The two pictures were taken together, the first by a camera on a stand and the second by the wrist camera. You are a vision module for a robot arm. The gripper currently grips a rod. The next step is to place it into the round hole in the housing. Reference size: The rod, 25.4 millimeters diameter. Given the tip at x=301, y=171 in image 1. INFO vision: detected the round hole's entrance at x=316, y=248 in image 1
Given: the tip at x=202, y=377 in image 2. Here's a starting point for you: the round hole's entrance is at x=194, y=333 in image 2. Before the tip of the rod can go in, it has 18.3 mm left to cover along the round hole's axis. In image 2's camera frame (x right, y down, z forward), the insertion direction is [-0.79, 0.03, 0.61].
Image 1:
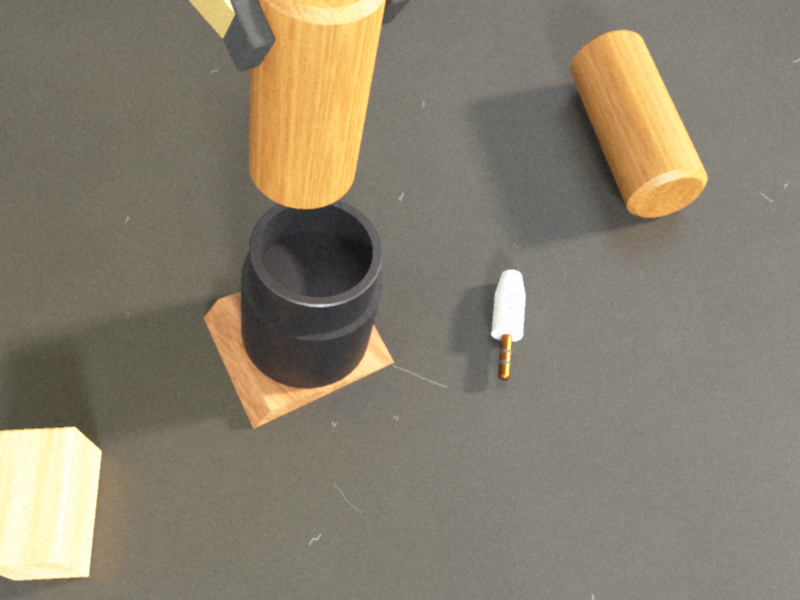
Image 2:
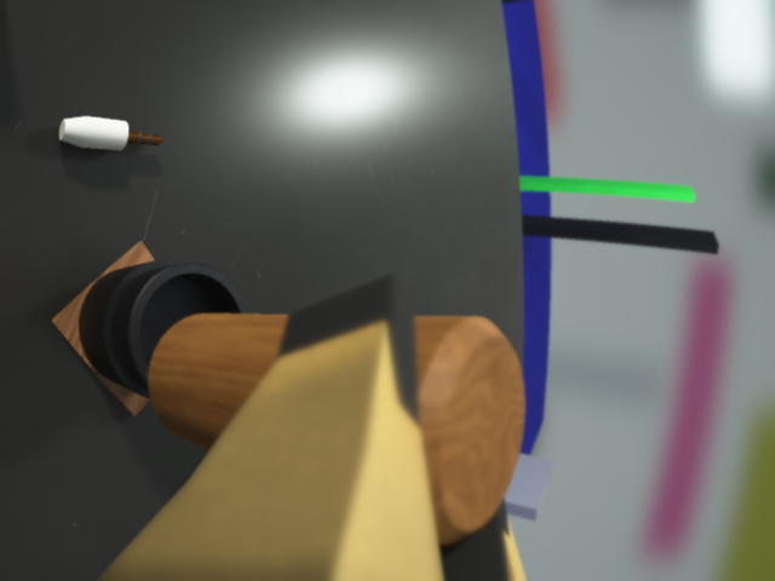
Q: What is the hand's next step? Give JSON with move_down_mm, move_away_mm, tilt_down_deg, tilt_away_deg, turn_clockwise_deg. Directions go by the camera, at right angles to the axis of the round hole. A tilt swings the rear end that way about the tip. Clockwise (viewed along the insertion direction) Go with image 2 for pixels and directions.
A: {"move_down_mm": -9.1, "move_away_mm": 6.3, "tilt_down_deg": 0, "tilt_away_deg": 0, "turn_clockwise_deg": 0}
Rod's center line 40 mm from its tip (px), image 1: x=313, y=46
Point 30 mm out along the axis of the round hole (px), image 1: x=326, y=174
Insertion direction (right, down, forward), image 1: [-0.15, 0.51, 0.85]
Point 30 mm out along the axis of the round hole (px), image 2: x=269, y=341
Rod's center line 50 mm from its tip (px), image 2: x=418, y=423
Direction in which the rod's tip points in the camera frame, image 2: [-0.80, 0.03, 0.61]
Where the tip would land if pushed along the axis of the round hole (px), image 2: x=165, y=367
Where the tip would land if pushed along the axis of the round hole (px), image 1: x=297, y=215
